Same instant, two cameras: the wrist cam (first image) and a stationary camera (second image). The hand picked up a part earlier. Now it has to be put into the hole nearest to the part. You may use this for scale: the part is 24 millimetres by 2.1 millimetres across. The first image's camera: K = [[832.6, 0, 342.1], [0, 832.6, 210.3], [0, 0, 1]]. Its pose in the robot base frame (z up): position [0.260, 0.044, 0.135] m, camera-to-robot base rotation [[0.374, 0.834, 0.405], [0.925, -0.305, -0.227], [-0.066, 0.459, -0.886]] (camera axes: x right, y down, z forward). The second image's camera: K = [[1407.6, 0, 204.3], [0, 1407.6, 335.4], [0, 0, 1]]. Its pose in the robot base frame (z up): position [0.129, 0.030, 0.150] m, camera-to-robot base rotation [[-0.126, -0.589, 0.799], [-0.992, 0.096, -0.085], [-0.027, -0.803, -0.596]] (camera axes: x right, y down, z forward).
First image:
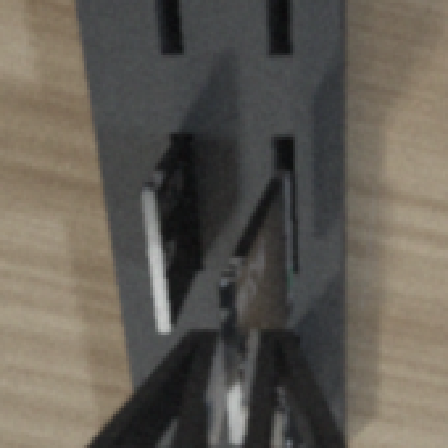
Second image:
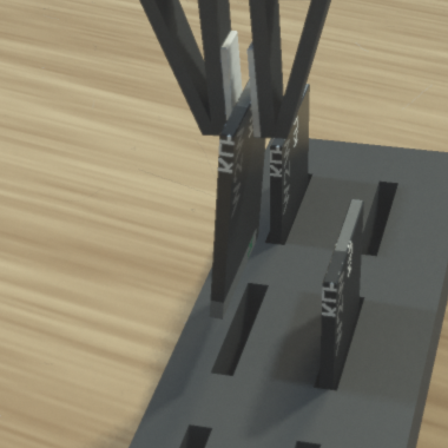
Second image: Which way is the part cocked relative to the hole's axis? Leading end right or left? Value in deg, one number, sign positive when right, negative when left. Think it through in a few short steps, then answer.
Leading end at (234, 275)
30 mm back along its center line: (246, 108)
If it were straight, that would be at (231, 106)
The difference has a component of 14.2 px right
At about 6.83 px/mm, that's 14.2 / 6.83 = 2.1 mm
Its tail end leans asin(2.1 / 30) = 4° that way, so its leading end points left
Final answer: -4
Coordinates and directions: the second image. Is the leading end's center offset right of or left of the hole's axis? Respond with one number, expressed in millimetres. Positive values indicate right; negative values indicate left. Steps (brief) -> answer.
Leading end at (234, 275), hole at (240, 327)
Gap along the axis ≈ 9.6 mm
Pushed straight in, it lands at (235, 324)
Its miss has a component of 5.3 px left
Scale that way ≈ 6.13 px/mm
Offset = 5.3 / 6.13 = 0.9 mm
Final answer: -0.9
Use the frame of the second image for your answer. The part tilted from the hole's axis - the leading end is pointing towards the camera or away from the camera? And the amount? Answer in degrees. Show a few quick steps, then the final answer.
If it were straight, the part would be seen about 56° from end-on
It's seen about 55° from end-on
Its tail end leans 56 - 55 = 1° towards the camera, so its leading end points away from the camera
Final answer: 1° away
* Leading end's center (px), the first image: (284, 239)
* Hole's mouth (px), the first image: (285, 208)
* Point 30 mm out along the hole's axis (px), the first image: (257, 311)
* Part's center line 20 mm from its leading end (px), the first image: (254, 313)
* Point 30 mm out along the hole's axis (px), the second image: (238, 166)
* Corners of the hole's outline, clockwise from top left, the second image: (248, 282), (269, 285), (233, 376), (210, 373)
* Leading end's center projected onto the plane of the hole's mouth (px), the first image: (292, 211)
